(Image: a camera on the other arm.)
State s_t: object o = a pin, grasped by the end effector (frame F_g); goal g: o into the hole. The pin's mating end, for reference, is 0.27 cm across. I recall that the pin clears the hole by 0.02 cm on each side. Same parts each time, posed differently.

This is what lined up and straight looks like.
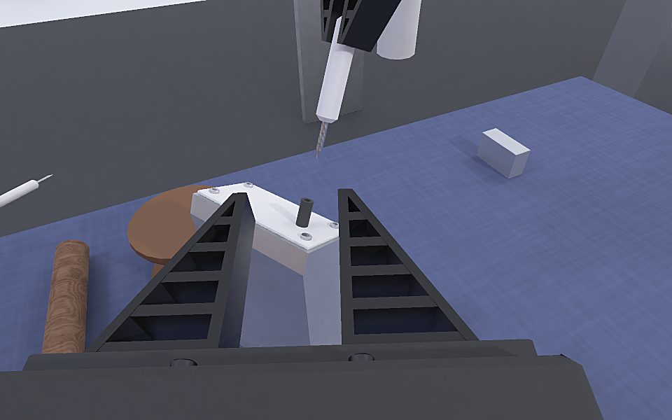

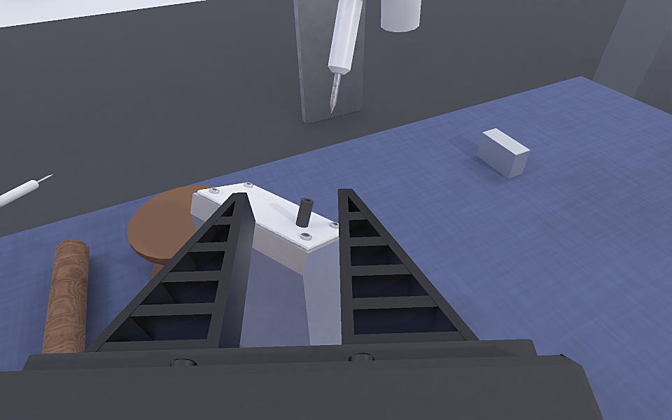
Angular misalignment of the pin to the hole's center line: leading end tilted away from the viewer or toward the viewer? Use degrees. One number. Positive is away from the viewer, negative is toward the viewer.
-7
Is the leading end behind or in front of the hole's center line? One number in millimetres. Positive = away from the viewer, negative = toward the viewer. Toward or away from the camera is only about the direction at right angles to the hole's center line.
0.9
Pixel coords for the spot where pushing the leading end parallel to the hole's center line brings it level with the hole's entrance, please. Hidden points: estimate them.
(310, 200)
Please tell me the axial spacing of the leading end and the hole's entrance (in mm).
40.1 mm

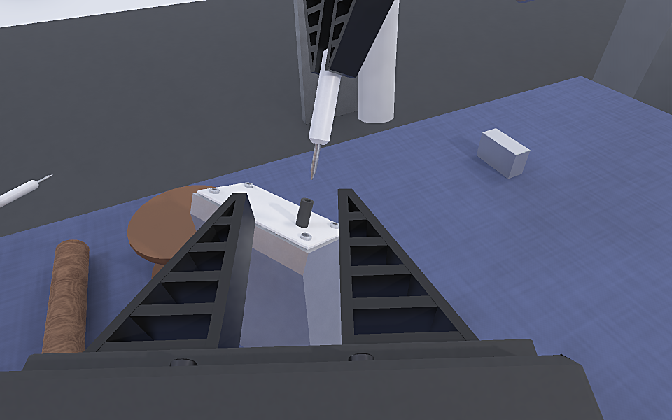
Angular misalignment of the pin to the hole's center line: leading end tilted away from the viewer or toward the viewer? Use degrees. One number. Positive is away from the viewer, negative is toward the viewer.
-11
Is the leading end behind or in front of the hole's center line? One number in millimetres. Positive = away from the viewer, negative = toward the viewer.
3.3
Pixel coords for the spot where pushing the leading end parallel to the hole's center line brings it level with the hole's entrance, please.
(307, 198)
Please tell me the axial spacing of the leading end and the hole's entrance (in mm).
9.0 mm

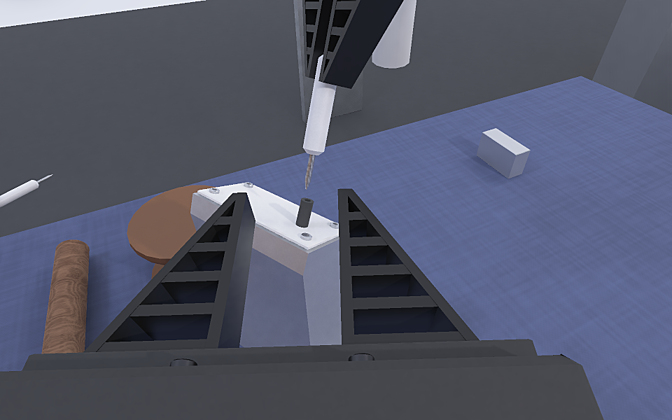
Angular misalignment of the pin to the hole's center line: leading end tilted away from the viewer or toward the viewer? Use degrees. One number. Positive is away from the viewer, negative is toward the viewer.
-5
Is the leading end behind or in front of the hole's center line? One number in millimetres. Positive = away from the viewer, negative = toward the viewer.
-0.9
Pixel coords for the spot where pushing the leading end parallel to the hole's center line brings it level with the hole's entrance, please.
(303, 200)
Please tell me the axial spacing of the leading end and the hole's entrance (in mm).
5.0 mm

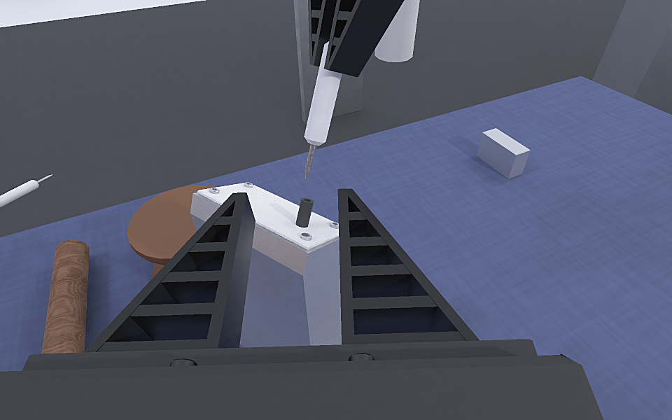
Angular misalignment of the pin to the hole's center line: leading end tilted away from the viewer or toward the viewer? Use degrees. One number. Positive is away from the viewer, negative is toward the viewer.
1
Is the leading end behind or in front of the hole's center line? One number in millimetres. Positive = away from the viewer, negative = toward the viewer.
-1.8
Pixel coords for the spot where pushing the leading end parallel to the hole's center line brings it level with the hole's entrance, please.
(301, 200)
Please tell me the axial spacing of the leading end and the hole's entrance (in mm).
10.0 mm

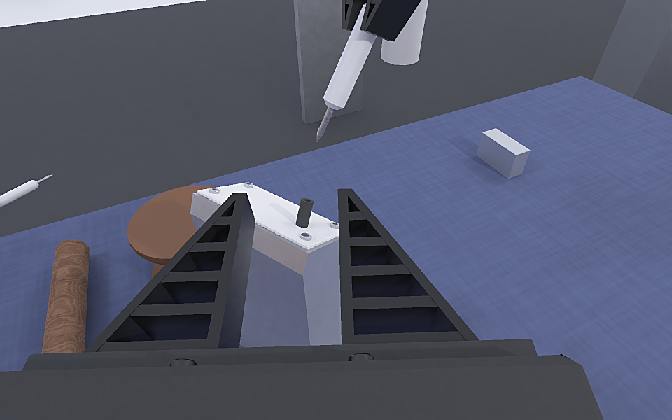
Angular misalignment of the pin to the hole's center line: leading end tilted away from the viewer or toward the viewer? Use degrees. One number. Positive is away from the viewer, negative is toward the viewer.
4
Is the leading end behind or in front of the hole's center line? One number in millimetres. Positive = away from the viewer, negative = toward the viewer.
-1.0
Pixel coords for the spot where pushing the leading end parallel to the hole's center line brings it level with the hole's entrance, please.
(303, 200)
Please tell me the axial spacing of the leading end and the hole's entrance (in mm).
27.0 mm

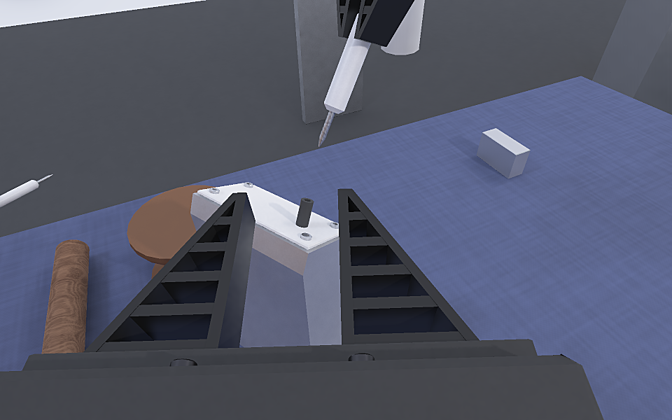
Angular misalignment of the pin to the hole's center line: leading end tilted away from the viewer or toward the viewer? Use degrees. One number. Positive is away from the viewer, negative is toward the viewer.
-4
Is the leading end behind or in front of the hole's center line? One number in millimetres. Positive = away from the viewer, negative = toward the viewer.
2.8
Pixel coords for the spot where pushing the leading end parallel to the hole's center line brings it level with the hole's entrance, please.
(307, 198)
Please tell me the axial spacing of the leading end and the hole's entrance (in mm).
24.5 mm

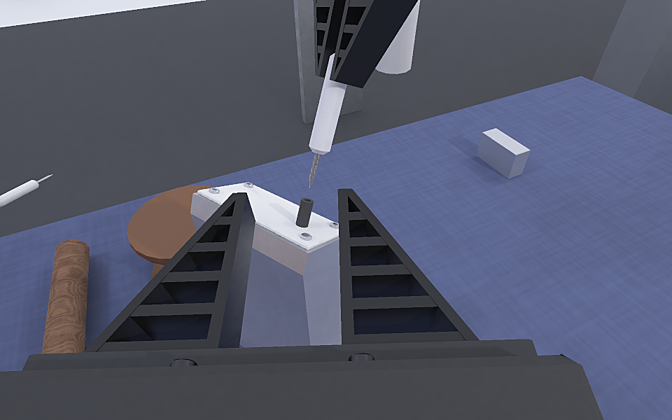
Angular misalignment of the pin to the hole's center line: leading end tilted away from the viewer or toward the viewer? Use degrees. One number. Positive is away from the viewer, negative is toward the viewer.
-1
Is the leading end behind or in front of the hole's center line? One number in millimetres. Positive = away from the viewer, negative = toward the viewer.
-0.9
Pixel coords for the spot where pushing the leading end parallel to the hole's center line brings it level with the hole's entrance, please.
(306, 200)
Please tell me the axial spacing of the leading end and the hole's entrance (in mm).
6.3 mm
